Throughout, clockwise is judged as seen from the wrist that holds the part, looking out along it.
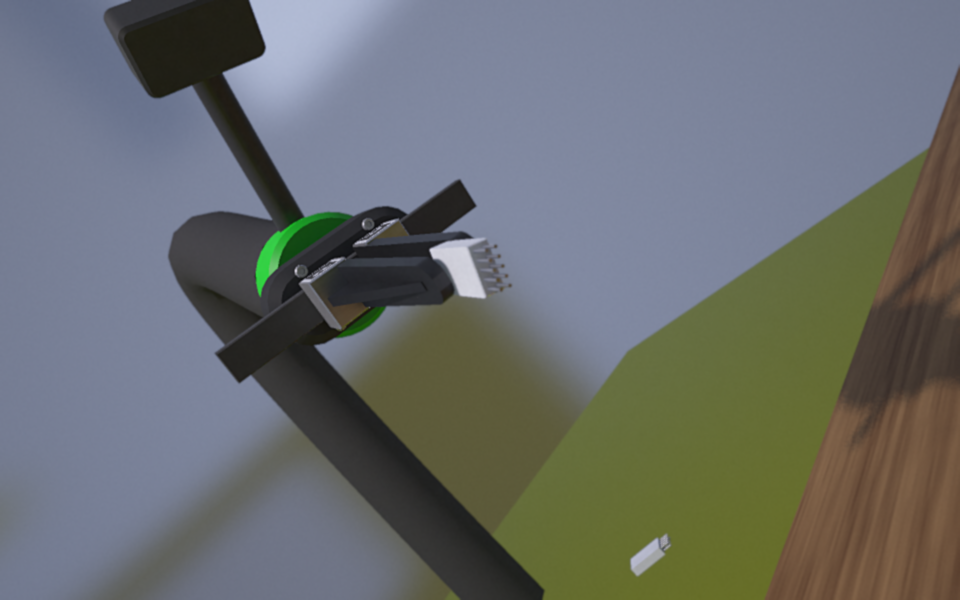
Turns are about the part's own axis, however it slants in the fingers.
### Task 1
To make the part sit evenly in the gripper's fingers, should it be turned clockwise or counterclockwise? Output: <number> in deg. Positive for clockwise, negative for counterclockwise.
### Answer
13
